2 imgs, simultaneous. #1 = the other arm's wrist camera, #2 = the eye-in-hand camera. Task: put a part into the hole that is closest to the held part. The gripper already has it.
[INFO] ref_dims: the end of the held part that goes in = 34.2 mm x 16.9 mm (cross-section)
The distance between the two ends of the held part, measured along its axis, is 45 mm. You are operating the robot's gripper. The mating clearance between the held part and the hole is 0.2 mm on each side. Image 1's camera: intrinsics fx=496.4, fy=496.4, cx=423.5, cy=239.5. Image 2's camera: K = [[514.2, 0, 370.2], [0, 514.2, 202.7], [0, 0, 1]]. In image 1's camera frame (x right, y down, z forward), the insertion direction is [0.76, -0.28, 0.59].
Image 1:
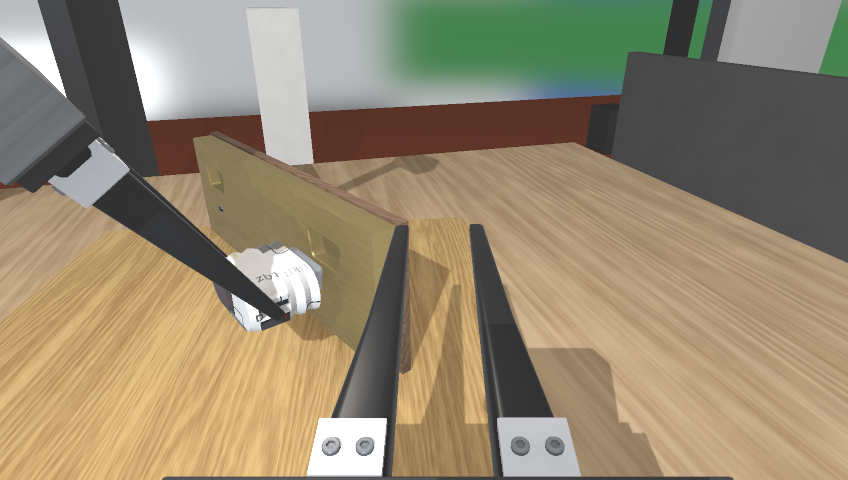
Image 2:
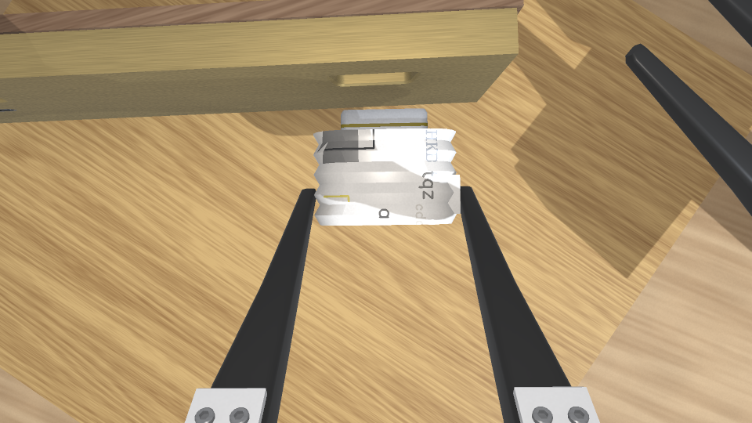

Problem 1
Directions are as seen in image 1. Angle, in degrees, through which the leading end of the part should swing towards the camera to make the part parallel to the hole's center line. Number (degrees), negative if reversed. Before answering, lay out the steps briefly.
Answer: Leading end at [308, 269]
30 mm back along its center line: [257, 285]
If it were straight, that would be at [258, 286]
The difference has a component of 0.2 px away from the camera
At about 0.59 px/mm, that's 0.2 / 0.59 = 0.3 mm
Its back end leans asin(0.3 / 30) = 1° that way, so its leading end points towards the camera
Answer: -1

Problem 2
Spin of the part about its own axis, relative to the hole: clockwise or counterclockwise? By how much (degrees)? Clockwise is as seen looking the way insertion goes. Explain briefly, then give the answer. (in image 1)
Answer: Across its leading end, its midline runs from [307, 256] to [310, 281]
Matched to the hole, that would run from [307, 256] to [310, 281]
So it's rolled about 0°
Answer: 0 deg

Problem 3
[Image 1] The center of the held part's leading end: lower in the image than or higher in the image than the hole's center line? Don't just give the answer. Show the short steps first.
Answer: Leading end at [308, 269], hole at [323, 250]
Gap along the axis ≈ 12.2 mm
Pushed straight in, it lands at [327, 262]
Its miss has a component of 12.3 px down in the image
Scale that way ≈ 1.72 px/mm
Offset = 12.3 / 1.72 = 7.2 mm
Answer: lower
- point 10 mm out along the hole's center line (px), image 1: [308, 255]
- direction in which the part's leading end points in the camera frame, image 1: [0.77, -0.26, 0.58]
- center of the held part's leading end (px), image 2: [383, 112]
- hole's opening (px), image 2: [373, 79]
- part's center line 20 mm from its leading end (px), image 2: [384, 161]
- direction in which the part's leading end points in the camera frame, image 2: [-0.01, -1.00, 0.01]
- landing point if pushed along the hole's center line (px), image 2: [382, 82]
